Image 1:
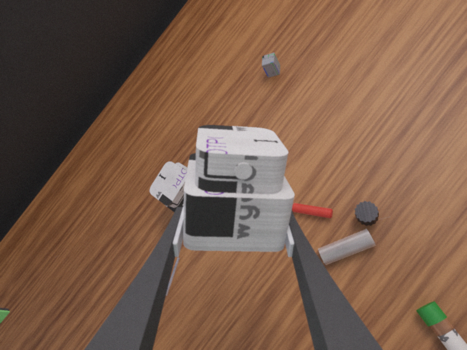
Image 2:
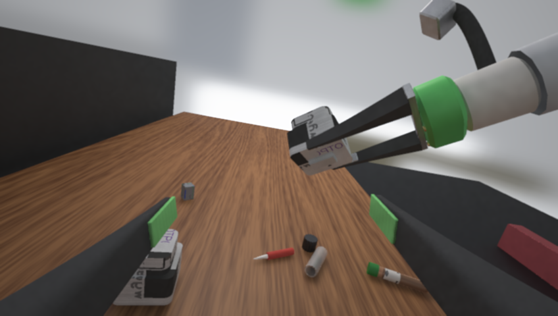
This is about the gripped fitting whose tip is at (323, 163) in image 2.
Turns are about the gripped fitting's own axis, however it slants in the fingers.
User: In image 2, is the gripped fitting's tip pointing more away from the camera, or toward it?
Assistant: toward

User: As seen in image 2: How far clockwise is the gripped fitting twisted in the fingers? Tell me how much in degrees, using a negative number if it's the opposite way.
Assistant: 4.5

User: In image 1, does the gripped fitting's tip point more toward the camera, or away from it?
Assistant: away
